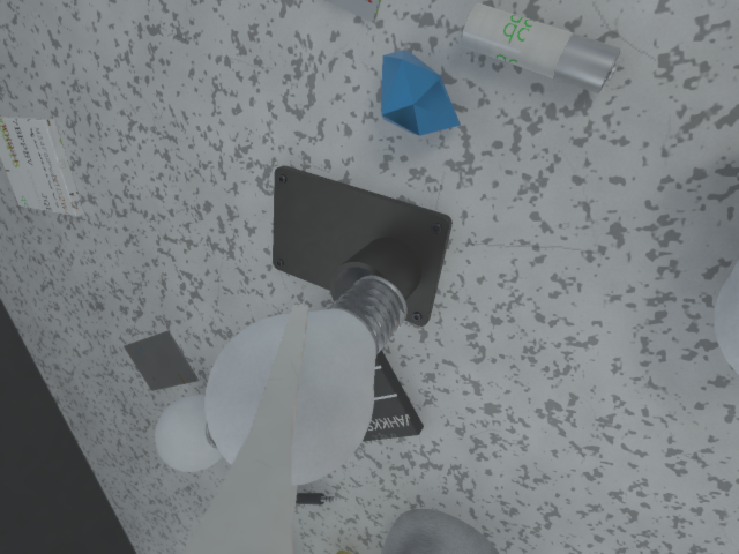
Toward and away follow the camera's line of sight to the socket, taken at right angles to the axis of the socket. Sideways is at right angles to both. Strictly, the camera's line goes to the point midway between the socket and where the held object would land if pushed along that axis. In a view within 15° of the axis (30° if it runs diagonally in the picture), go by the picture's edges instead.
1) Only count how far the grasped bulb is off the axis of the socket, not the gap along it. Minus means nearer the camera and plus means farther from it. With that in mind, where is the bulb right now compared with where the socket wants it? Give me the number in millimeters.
-10.2 mm
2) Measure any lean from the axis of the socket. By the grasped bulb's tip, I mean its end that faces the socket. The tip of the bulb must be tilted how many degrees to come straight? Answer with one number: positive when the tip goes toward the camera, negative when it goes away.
-8°
